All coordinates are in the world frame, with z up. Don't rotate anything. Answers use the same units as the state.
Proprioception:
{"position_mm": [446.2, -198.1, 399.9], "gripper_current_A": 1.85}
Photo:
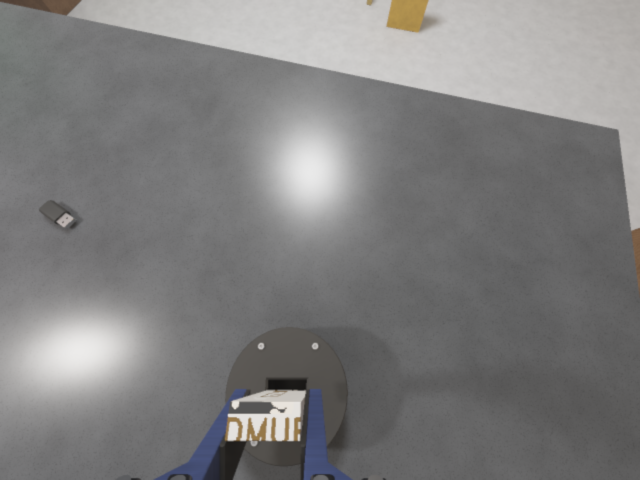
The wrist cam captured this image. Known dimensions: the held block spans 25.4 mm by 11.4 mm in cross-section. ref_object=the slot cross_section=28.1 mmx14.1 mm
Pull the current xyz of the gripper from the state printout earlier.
[446.2, -198.1, 399.9]
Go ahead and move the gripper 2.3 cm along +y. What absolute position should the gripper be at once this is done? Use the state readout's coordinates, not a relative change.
[446.2, -175.1, 399.9]
